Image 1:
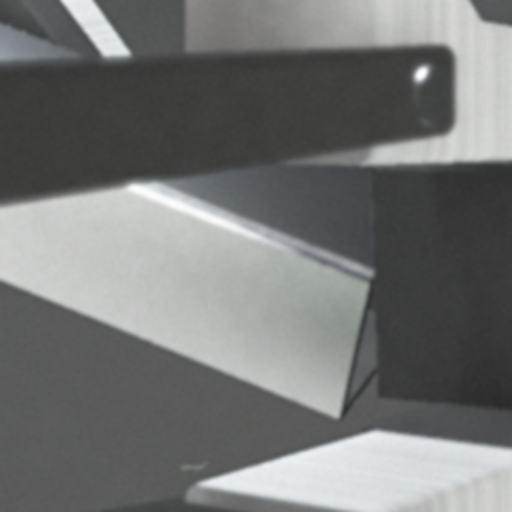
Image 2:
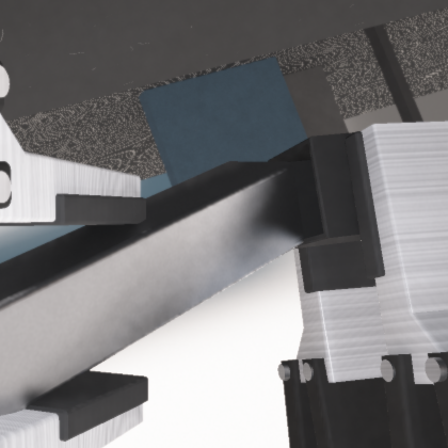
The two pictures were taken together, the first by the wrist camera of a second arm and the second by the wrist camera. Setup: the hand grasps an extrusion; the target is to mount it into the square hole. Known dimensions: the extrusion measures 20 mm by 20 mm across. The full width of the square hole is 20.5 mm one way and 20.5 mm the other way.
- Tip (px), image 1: [392, 304]
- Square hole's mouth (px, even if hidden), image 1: [436, 268]
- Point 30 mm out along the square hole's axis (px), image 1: [221, 257]
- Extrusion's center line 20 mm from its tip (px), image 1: [228, 238]
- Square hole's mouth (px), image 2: [295, 196]
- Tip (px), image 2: [263, 201]
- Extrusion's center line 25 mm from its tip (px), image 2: [194, 237]
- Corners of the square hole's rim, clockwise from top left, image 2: [269, 163], [308, 143], [323, 233], [283, 244]
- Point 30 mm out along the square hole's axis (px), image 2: [174, 209]
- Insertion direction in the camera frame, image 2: [0.97, -0.11, 0.20]
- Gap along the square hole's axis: 6.0 mm
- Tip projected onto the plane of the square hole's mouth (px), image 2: [286, 199]
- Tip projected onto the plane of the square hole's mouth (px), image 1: [438, 307]

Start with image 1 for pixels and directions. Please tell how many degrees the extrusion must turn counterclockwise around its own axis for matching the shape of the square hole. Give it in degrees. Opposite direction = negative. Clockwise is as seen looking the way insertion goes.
19

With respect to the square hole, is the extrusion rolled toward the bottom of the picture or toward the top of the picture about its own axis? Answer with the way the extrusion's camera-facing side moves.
Down

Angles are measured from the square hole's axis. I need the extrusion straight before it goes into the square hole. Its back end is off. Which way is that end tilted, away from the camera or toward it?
Toward the camera.

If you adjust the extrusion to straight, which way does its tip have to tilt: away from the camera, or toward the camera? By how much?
Toward the camera, 22 degrees

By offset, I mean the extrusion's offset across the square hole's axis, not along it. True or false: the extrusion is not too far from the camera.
False

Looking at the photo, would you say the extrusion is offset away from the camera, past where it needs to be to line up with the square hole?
Yes

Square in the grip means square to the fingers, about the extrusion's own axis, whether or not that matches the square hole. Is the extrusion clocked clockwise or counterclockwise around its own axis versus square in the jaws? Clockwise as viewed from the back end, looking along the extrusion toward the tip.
Clockwise

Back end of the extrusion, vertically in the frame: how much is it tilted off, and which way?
18°, up

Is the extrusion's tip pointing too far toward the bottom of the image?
Yes
